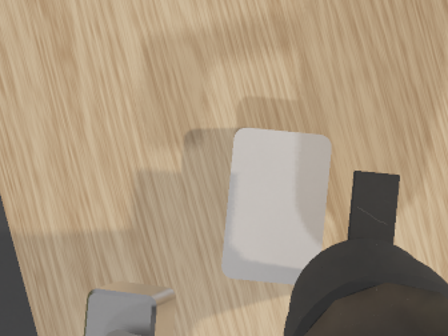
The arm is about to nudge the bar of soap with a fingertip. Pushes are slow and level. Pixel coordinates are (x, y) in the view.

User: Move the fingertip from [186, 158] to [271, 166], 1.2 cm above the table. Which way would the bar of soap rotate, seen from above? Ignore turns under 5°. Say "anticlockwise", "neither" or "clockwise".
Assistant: clockwise

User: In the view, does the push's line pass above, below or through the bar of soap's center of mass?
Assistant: Above it

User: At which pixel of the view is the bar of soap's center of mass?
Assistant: [276, 204]

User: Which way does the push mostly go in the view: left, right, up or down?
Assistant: right
